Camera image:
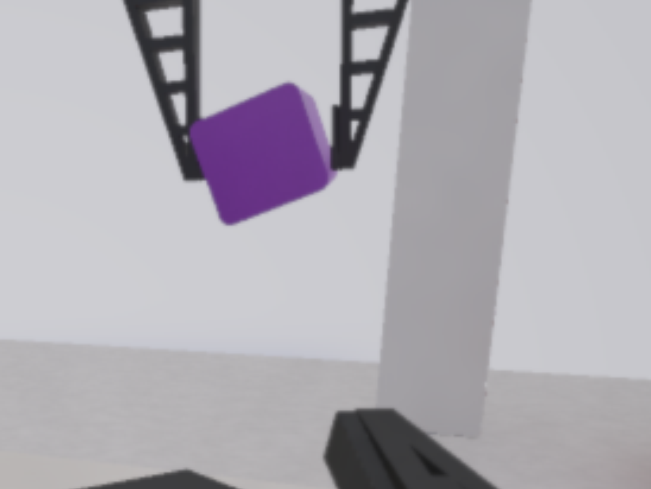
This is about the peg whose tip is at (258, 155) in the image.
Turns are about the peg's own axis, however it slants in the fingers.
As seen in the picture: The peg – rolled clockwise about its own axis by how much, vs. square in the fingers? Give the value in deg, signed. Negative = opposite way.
-18

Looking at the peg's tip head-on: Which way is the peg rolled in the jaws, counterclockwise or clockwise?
counterclockwise

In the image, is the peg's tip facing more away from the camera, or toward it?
toward
